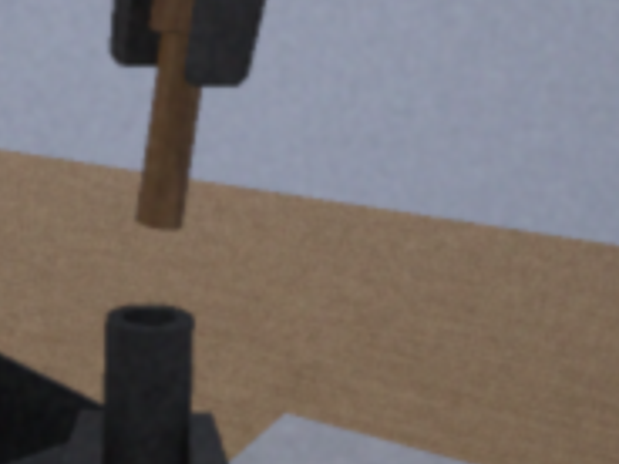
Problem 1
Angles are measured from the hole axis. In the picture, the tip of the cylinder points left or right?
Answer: left
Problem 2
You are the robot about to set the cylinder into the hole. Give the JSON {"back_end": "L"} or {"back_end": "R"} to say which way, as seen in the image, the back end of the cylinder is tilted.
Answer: {"back_end": "R"}
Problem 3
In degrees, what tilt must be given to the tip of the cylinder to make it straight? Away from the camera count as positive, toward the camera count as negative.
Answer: -4.8°
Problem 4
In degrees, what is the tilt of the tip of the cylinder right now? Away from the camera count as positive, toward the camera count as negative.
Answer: +4.8°
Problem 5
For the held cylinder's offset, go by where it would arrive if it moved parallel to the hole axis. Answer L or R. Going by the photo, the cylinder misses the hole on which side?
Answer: R
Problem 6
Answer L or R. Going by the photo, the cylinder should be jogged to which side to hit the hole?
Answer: L
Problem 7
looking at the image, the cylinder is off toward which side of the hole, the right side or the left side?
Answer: the right side
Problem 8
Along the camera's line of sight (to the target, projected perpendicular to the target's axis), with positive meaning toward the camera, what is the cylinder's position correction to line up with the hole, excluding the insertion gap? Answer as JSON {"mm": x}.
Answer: {"mm": -4.1}
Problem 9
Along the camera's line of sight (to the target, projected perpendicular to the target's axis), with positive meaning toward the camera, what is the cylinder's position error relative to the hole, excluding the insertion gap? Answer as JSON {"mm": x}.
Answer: {"mm": 4.1}
